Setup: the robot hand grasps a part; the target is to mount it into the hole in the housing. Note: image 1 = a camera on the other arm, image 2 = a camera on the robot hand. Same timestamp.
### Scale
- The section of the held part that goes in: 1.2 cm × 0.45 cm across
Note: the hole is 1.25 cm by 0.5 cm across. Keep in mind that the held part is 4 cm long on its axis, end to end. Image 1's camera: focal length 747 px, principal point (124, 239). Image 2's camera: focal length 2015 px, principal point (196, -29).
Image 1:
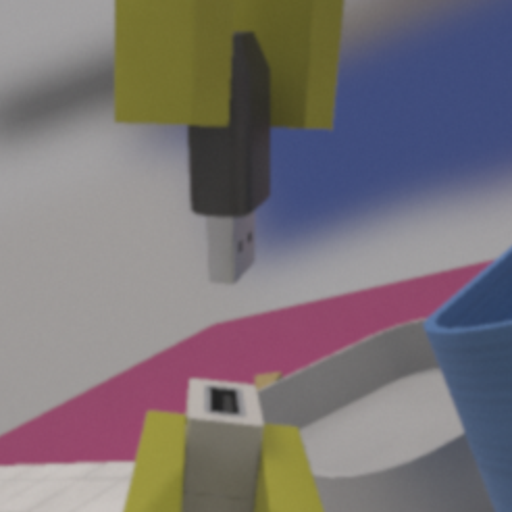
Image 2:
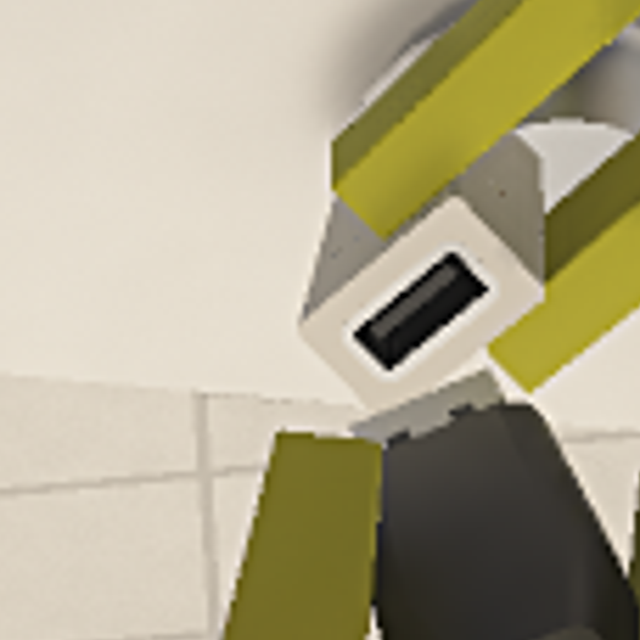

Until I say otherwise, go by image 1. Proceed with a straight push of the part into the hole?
No. Tilt the part's rear end 6° right and 10° to the far side, pivoting on its tip. Turn it 21° counterclockwise, as seen from its rear end. Move the part 1 mm right and 2 mm to the far side. Then guide it straight in.

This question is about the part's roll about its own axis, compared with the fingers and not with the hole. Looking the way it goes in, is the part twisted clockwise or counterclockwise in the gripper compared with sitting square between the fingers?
It's twisted counterclockwise in the gripper.

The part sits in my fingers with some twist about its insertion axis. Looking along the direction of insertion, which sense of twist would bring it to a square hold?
Clockwise
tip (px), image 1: (232, 272)
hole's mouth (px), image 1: (224, 400)
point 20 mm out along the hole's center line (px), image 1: (235, 291)
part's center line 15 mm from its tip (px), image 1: (231, 187)
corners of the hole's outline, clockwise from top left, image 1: (209, 387), (236, 389), (240, 415), (210, 412)
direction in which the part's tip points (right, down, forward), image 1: [0.06, 0.95, 0.30]
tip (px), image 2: (429, 419)
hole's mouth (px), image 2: (419, 311)
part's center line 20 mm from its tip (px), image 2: (475, 538)
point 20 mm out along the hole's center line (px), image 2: (407, 405)
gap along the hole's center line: 24 mm
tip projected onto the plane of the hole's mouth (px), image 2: (441, 305)
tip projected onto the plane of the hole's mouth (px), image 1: (219, 403)

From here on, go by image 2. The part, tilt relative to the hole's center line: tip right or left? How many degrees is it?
12° left

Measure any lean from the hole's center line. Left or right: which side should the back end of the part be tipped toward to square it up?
Left
